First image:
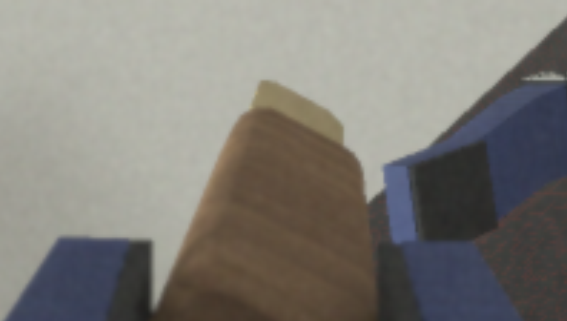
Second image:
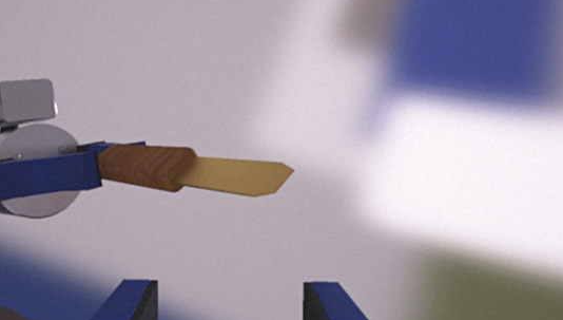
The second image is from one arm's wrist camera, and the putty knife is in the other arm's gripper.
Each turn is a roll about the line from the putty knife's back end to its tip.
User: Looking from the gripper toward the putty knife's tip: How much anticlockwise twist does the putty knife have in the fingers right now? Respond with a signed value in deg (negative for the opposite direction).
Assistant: -27
